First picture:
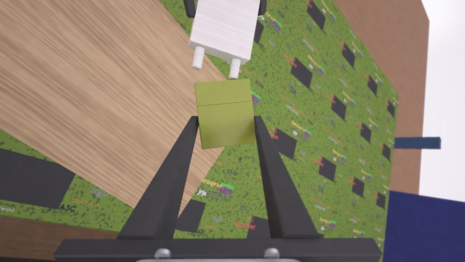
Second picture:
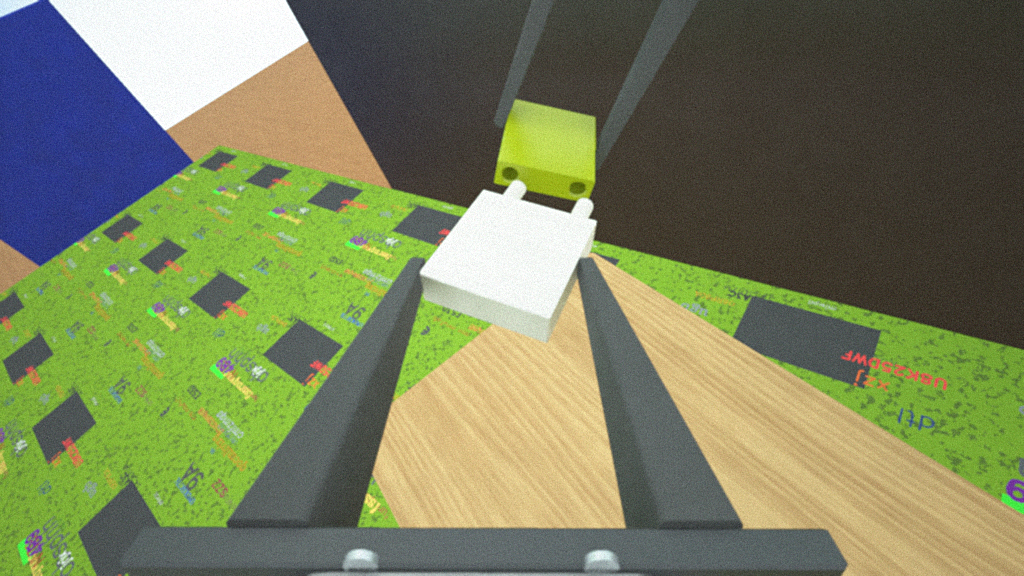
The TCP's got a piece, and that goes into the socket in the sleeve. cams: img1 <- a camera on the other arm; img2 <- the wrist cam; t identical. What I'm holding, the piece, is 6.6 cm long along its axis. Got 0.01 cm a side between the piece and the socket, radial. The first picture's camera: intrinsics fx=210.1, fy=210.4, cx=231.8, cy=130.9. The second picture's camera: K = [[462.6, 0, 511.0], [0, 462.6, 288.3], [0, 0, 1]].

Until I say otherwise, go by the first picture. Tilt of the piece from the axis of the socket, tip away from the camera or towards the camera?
Towards

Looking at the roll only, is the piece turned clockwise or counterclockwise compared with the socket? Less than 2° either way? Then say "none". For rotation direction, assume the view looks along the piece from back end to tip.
Counterclockwise

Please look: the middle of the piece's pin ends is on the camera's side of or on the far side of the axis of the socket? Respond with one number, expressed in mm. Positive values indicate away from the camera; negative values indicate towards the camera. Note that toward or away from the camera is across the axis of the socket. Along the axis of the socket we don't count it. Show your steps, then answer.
The first picture: tip at [215, 74], socket at [221, 82]
The second picture: tip at [551, 195], socket at [543, 182]
Let g be the gap along the axis, d the offset away from the first picture's camera, and s the offset to the right in the first picture
s ≈ -4.0 mm
In the first picture it looks 6.8 mm out along the axis: 0.97 g - 0.25 d = 6.8
In the second picture it looks 4.9 mm out along the axis: 0.63 g + 0.75 d - 0.21 s = 4.9
Solving: g = 6.9 mm, d = -0.4 mm
=> -0.4

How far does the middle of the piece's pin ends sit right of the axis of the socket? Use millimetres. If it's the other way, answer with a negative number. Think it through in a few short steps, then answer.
Tip at [215, 74], socket at [221, 82]
Gap along the axis ≈ 6.9 mm
Pushed straight in, it lands at [216, 83]
Its miss has a component of 5.2 px left
Scale that way ≈ 1.32 px/mm
Offset = 5.2 / 1.32 = 3.9 mm
=> -3.9

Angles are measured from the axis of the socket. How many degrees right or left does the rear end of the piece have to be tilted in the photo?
17° left.

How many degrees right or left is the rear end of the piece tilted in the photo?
17° right.

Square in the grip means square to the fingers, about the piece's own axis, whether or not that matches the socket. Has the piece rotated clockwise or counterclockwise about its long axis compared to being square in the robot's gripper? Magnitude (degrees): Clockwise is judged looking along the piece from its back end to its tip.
Clockwise, 1°
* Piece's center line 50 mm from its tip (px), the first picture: [226, 11]
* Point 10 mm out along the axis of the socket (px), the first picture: [220, 69]
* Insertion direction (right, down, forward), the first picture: [0.12, 0.99, -0.02]
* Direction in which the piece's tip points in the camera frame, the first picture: [-0.17, 0.98, -0.07]
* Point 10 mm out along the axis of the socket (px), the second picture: [541, 197]
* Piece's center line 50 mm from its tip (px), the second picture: [502, 276]
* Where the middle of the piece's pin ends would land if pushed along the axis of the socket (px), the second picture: [552, 184]
